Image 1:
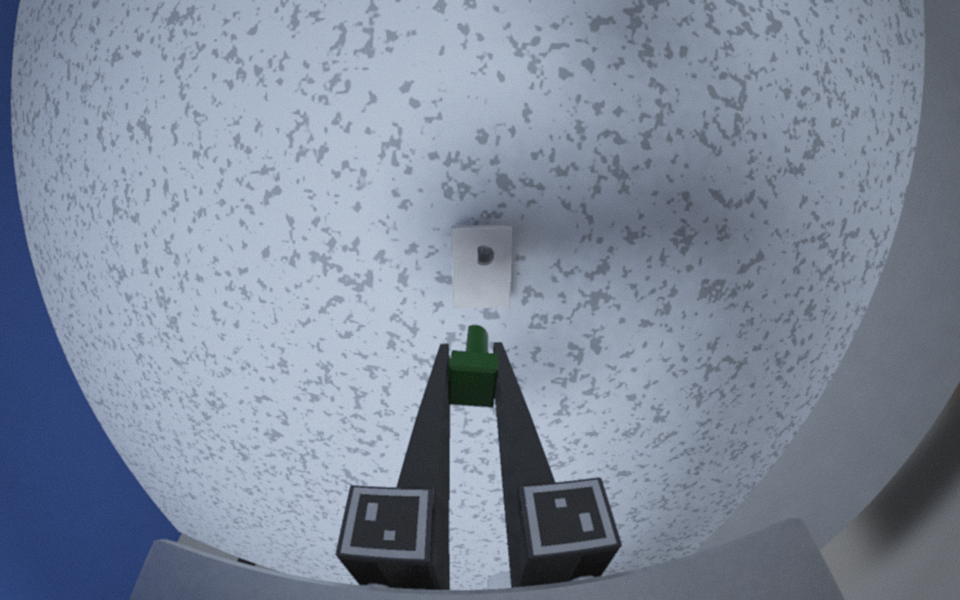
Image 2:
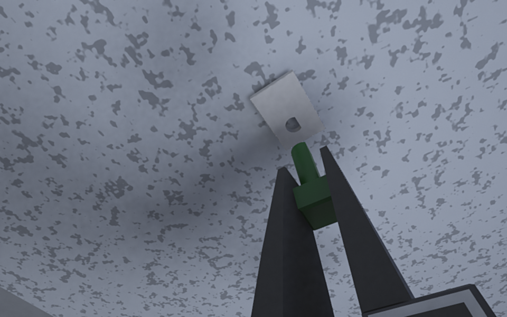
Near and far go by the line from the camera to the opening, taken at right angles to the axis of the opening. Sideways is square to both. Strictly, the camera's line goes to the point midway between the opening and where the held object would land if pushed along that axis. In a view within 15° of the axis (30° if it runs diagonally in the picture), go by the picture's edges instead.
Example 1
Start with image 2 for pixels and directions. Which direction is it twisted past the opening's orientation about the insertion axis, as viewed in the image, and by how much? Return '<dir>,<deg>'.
clockwise,5
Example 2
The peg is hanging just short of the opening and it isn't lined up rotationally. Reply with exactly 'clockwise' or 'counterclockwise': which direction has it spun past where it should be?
clockwise
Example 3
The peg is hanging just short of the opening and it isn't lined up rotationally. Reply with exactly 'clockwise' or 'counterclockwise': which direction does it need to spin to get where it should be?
counterclockwise
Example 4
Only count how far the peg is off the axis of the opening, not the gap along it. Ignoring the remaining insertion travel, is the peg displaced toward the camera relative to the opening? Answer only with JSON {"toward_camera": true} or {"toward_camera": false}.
{"toward_camera": true}
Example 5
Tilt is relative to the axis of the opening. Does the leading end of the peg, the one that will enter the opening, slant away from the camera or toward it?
toward
